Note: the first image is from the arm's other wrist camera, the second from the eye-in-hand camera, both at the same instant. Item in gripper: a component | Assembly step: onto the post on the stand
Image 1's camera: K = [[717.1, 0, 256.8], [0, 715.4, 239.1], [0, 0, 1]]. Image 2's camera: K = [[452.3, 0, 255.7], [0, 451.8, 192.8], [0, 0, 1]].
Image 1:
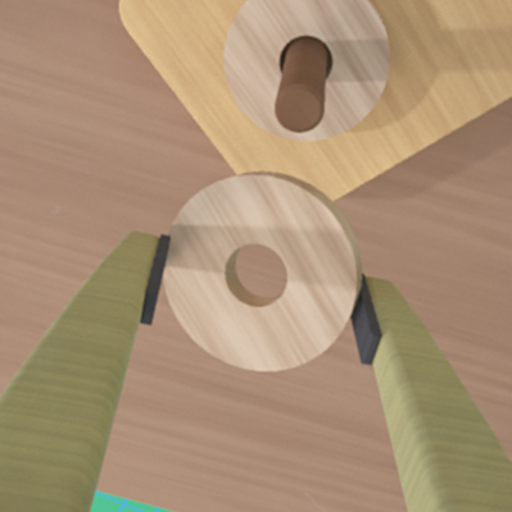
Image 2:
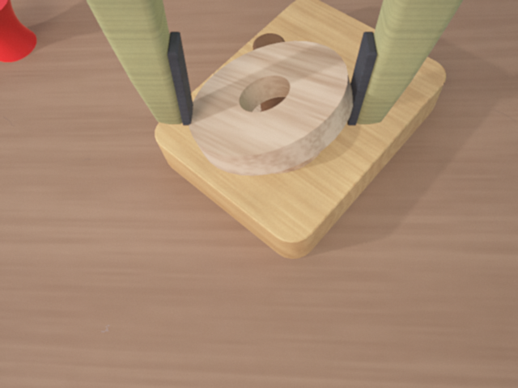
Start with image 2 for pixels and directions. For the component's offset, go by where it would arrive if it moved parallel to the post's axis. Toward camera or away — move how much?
35.9 mm away from the camera.
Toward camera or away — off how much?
35.9 mm toward the camera.
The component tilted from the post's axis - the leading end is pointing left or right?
Right
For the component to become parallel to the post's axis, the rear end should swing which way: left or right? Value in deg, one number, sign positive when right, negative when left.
14
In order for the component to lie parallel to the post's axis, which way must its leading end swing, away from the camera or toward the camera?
Away
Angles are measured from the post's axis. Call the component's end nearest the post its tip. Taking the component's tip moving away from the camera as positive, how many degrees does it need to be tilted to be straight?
14°
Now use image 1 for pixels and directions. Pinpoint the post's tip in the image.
[299, 110]
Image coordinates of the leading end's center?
[265, 267]
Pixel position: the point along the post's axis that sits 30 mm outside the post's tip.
[292, 160]
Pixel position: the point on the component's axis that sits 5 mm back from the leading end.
[259, 272]
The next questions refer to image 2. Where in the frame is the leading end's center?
[273, 114]
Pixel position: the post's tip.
[268, 43]
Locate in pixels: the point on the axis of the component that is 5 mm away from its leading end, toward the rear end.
[267, 101]
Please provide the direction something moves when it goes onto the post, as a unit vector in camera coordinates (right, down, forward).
[0.09, 0.45, 0.89]
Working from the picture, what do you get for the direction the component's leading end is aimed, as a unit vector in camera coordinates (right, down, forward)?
[0.34, 0.60, 0.72]
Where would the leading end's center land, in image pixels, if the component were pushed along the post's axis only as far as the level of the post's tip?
[274, 131]
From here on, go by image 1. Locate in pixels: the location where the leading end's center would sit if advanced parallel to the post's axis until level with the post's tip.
[268, 249]
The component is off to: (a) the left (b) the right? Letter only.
a
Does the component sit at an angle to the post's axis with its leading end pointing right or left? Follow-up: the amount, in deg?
Right, 13°
